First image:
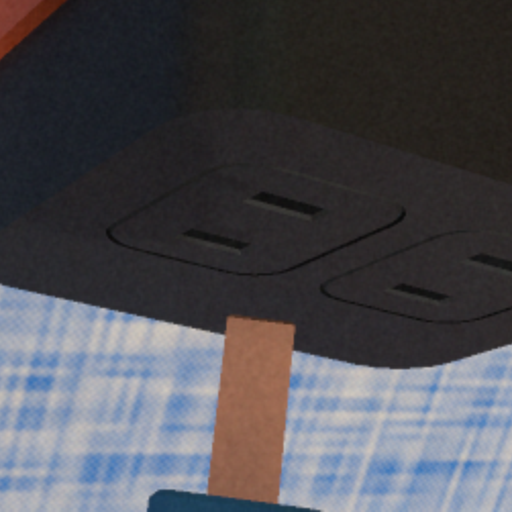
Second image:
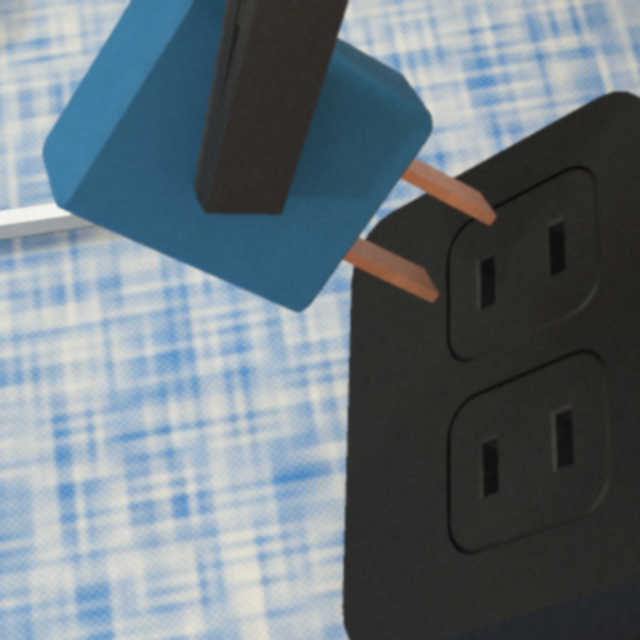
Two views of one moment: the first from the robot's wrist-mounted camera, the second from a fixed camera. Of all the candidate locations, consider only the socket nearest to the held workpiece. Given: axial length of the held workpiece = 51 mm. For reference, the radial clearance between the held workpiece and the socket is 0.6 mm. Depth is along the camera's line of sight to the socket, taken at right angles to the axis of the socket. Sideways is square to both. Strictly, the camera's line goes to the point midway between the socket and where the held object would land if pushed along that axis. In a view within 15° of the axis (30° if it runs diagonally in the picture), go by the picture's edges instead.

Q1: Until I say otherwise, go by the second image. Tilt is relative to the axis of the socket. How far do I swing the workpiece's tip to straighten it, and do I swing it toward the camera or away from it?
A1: 5.1°, away from the camera

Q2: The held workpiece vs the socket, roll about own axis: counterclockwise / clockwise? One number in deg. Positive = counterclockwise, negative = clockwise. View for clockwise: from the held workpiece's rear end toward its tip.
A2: 32.4

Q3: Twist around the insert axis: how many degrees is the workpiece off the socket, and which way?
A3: 32.4°, counterclockwise
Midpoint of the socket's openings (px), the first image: (251, 225)
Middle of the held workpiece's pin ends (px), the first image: (259, 336)
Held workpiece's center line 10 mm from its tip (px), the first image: (248, 441)
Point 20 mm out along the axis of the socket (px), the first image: (246, 427)
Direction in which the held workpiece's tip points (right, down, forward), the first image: [0.13, -0.88, 0.45]
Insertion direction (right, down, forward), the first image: [0.05, -0.88, 0.48]
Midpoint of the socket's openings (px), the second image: (519, 264)
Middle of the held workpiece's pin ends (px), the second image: (458, 248)
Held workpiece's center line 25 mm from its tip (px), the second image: (302, 169)
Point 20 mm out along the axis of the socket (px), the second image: (411, 208)
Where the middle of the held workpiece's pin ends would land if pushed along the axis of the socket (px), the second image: (516, 277)
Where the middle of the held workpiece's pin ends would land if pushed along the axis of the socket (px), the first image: (261, 230)

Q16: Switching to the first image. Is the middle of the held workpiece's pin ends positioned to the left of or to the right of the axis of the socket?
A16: Right

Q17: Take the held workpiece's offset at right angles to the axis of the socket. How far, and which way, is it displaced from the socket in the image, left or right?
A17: 1.1 mm right
